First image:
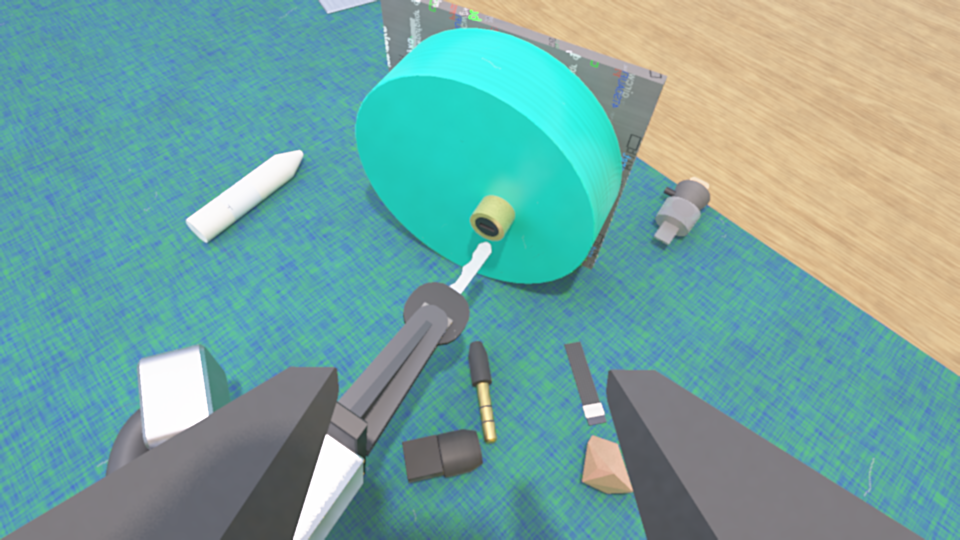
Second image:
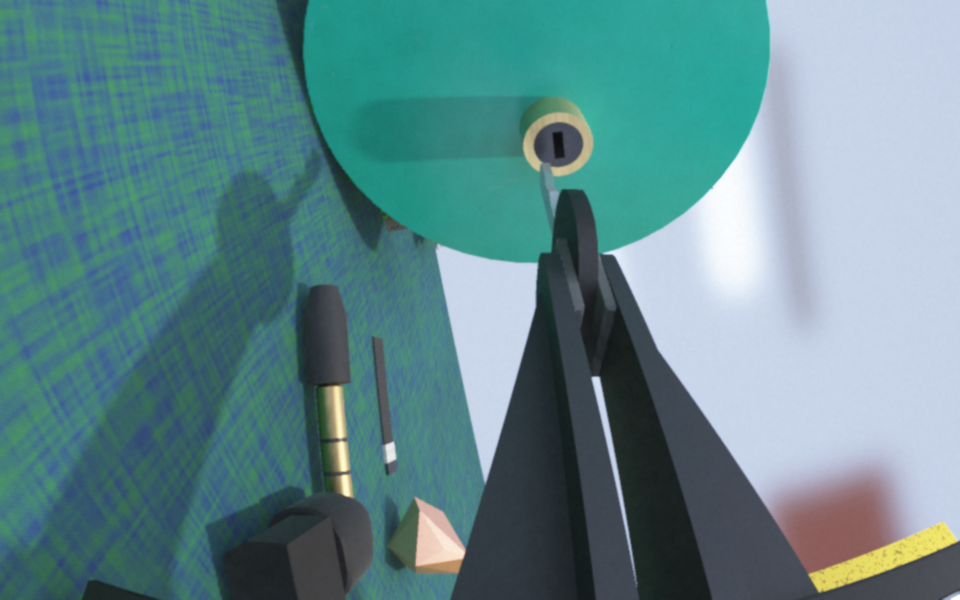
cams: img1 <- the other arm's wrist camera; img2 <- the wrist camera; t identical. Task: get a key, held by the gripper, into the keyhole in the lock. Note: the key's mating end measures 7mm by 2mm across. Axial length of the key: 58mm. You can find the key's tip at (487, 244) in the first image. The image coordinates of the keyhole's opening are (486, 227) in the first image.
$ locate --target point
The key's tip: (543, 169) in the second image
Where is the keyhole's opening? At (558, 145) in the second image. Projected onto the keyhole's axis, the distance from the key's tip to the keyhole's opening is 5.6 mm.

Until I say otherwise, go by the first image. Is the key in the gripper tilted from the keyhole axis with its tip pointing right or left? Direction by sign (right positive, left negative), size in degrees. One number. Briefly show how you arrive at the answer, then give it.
Tip at (487, 244)
30 mm back along its center line: (453, 289)
If it were straight, that would be at (457, 291)
The difference has a component of 3.9 px left
At about 2.23 px/mm, that's 3.9 / 2.23 = 1.7 mm
Its back end leans asin(1.7 / 30) = 3° that way, so its tip points right
So: 3
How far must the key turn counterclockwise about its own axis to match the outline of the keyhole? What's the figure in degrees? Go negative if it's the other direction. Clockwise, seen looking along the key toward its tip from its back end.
10
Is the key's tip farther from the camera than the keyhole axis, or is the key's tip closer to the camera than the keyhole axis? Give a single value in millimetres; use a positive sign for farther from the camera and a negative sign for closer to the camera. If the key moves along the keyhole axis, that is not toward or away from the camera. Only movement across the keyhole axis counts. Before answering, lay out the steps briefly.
The first image: tip at (487, 244), keyhole at (486, 227)
The second image: tip at (543, 169), keyhole at (558, 145)
Let g be the gap along the axis, d the offset away from the first image's camera, and s the offset to the right in the first image
s ≈ 4.9 mm
In the first image it looks 6.7 mm out along the axis: 0.83 g + 0.56 d - 0.01 s = 6.7
In the second image it looks -5.6 mm across the axis (right is positive): -0.87 d - 0.49 s = -5.6
Solving: g = 5.7 mm, d = 3.7 mm
So: 3.7
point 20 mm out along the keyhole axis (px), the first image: (466, 257)
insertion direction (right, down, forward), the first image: [0.46, -0.73, 0.50]
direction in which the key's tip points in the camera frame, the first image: [0.51, -0.70, 0.49]
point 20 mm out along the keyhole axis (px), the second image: (571, 181)
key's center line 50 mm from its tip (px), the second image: (575, 290)
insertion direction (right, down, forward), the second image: [-0.01, -0.67, 0.74]
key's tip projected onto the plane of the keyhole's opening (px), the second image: (541, 159)
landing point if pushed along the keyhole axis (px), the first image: (493, 236)
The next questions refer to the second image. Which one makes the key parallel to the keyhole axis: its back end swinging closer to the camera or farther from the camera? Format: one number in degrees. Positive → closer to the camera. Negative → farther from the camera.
-3
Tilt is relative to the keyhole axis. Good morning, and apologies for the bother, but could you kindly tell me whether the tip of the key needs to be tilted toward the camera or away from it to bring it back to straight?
Toward
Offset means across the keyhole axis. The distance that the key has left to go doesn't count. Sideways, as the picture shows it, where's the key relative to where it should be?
Too far left
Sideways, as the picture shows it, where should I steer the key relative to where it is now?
Further right
